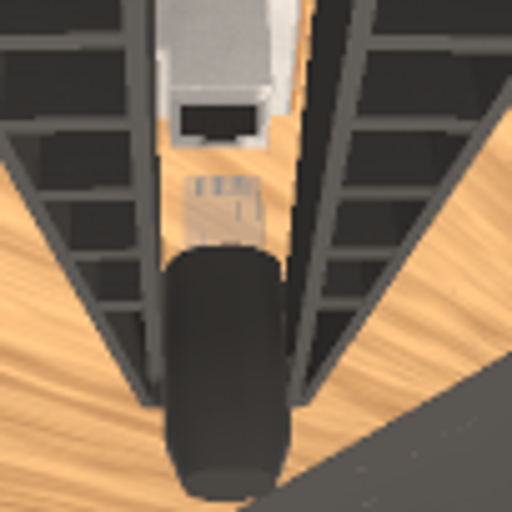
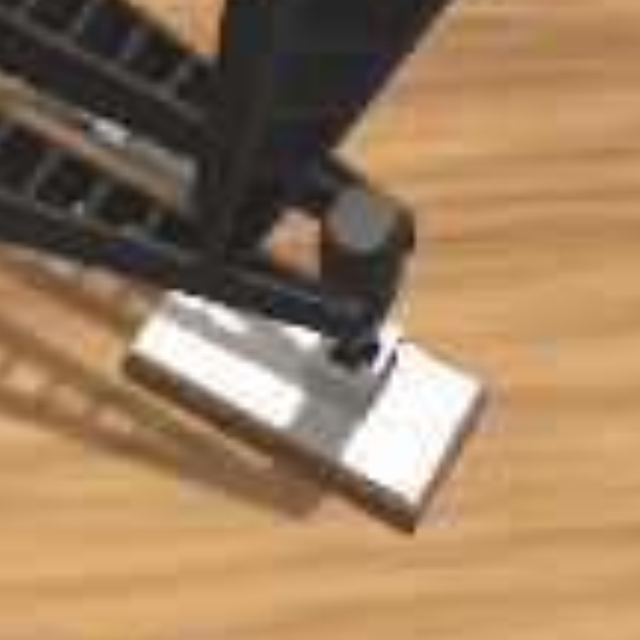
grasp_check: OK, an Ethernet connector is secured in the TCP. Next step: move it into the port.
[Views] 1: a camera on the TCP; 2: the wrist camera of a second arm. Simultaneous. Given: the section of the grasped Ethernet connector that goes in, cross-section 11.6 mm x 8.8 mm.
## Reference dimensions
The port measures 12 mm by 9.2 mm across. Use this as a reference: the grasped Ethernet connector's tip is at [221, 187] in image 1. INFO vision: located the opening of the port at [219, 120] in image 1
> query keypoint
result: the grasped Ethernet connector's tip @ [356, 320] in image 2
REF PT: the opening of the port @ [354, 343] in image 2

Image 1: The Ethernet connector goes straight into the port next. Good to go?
Yes. It's lined up and straight, so slide it straight in.
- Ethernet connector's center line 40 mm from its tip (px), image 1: [227, 430]
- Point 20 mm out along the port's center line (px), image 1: [221, 224]
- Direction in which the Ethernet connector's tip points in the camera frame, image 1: [-0.06, -0.87, 0.48]
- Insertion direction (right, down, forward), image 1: [-0.06, -0.87, 0.48]
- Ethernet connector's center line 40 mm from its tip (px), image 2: [361, 238]
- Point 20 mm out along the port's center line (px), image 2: [357, 308]
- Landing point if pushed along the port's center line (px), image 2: [355, 343]
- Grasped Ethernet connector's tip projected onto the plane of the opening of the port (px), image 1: [219, 120]

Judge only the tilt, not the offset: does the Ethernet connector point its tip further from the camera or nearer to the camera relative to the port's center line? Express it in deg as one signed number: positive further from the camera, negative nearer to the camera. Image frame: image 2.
0.0
